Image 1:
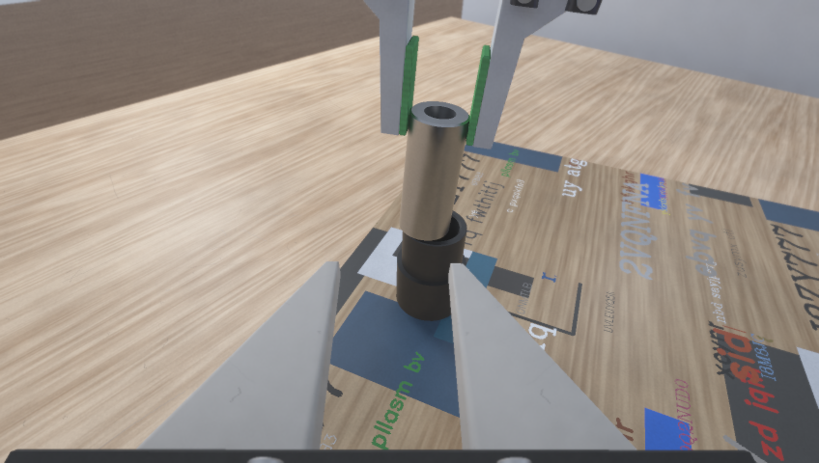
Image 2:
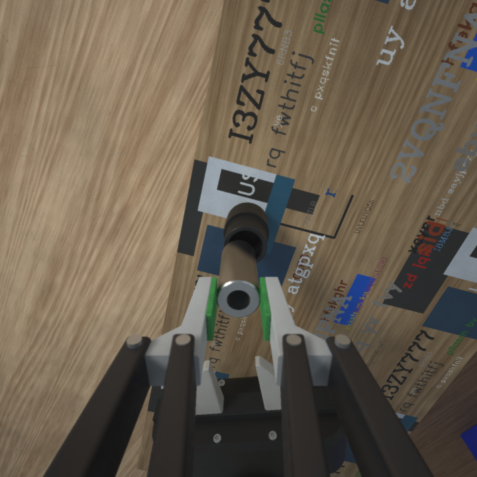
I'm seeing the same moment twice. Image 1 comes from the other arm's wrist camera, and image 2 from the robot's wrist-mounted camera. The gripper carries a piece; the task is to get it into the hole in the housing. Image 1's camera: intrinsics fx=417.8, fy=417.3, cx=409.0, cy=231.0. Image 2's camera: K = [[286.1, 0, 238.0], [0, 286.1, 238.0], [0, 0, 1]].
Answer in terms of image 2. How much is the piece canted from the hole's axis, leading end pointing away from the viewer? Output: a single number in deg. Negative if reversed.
2
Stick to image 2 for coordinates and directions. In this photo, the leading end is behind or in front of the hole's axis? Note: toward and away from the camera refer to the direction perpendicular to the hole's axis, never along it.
Behind
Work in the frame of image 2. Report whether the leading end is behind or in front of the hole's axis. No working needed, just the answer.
Behind
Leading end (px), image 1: x=424, y=224
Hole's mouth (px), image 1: x=434, y=224
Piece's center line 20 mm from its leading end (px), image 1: x=430, y=180
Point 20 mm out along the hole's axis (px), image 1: x=438, y=181
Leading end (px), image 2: x=238, y=255
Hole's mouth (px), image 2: x=245, y=246
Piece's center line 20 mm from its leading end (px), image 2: x=238, y=272
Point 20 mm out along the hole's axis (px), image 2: x=244, y=263
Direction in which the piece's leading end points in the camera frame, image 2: [0.00, -0.38, 0.93]
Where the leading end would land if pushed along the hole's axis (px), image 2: x=238, y=253
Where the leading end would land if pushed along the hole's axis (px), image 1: x=423, y=229
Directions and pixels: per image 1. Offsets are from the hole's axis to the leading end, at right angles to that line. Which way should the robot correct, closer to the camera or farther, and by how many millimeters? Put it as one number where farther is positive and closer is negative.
+4 mm
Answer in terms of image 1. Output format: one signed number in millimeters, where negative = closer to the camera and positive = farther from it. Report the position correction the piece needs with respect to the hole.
4
